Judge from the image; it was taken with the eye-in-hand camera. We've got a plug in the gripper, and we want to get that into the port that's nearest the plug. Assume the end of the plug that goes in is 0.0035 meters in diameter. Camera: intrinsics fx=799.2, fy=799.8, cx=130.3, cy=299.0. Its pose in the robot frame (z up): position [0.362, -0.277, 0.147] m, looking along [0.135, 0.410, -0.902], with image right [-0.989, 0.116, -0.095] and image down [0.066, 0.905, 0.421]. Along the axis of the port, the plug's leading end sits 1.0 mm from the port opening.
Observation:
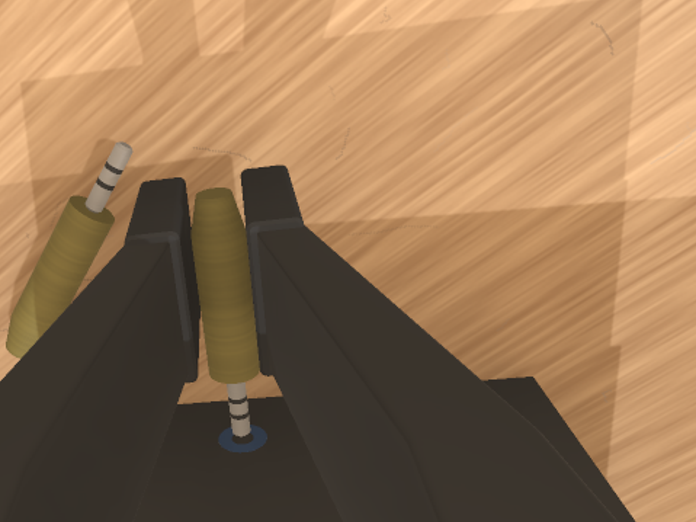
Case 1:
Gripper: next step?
It's lined up and straight, so push it straight in.
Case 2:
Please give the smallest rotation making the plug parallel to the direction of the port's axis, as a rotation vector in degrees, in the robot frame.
[0, 0, 0]
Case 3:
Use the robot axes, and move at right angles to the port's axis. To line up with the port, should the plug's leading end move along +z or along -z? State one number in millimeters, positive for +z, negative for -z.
0
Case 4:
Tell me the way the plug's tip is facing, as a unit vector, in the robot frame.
[-0.04, 1.00, 0.00]
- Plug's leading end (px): (241, 433)
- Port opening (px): (242, 438)
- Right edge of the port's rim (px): (253, 437)
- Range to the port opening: 16.0 cm
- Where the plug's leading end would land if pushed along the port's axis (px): (242, 437)
